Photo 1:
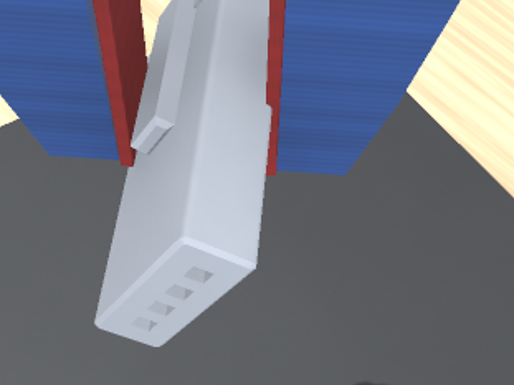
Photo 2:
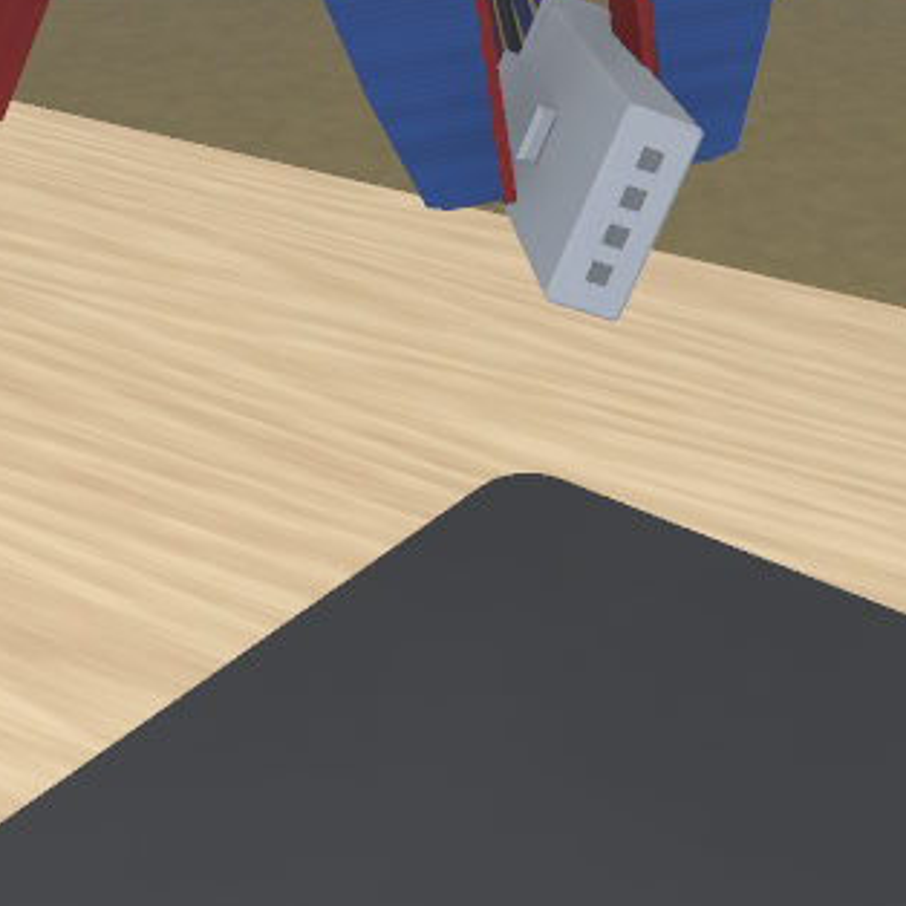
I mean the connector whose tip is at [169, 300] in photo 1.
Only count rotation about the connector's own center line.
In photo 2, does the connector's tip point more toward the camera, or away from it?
Toward
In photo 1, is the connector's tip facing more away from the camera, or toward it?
Toward
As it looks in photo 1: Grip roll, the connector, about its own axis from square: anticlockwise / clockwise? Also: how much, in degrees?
Clockwise, 30°
